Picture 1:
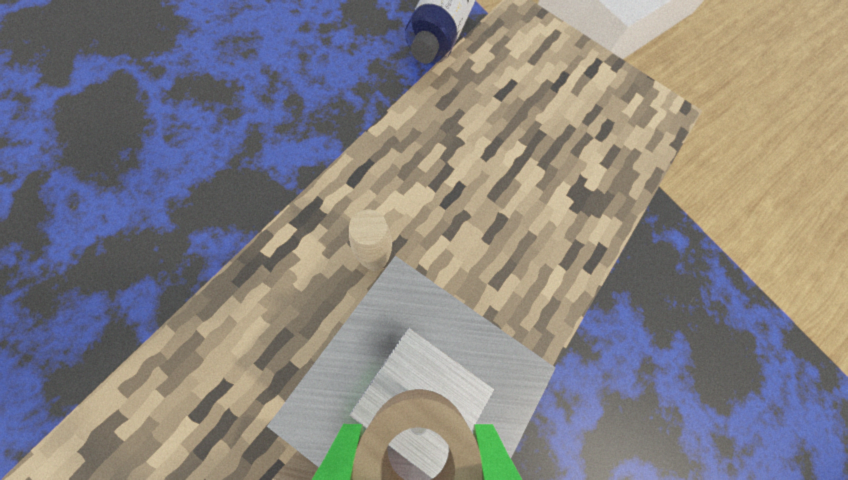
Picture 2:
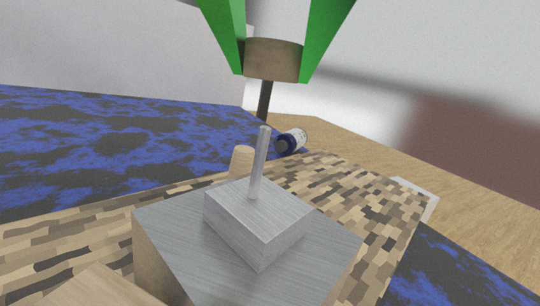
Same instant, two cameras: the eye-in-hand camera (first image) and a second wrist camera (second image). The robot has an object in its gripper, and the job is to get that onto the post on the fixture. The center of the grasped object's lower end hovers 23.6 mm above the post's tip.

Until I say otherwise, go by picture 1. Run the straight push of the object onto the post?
No. Swing the object's tail end 4.4 degrees right, pivoting on its leading end. Then guide it straight on.
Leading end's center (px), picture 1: (418, 446)
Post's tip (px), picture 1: (419, 424)
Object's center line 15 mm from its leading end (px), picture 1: (417, 467)
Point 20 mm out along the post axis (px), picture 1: (424, 442)
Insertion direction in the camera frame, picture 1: [-0.11, 0.30, 0.95]
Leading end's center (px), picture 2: (270, 79)
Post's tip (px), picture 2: (265, 126)
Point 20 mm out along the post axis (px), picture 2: (273, 88)
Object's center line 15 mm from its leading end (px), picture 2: (274, 45)
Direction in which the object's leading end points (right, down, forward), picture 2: [-0.12, 0.93, 0.34]
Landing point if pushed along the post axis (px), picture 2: (262, 126)
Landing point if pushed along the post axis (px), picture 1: (412, 424)
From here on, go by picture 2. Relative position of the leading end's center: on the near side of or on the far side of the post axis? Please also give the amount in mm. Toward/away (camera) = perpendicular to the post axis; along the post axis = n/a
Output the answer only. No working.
0 mm
